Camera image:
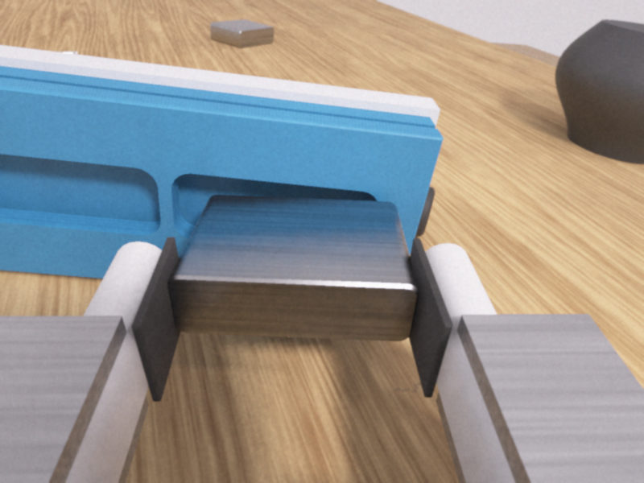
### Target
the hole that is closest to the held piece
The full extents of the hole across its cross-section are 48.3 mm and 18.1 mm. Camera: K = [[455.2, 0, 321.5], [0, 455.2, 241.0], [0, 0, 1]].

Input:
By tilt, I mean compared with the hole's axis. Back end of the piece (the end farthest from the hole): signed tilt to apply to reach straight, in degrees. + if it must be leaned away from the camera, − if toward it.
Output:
2°

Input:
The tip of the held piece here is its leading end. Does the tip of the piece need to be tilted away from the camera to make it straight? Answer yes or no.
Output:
no

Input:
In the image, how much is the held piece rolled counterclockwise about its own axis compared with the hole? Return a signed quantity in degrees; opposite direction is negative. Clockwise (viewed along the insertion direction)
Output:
5

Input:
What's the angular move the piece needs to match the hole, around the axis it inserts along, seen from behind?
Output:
5 degrees clockwise

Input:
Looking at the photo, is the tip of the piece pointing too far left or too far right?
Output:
It's pointing too far right.
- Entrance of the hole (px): (275, 216)
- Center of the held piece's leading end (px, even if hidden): (302, 222)
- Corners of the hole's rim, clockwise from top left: (170, 171), (382, 193), (368, 255), (174, 238)
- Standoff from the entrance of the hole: 2.0 mm
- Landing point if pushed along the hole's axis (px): (302, 218)
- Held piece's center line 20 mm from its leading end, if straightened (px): (300, 275)
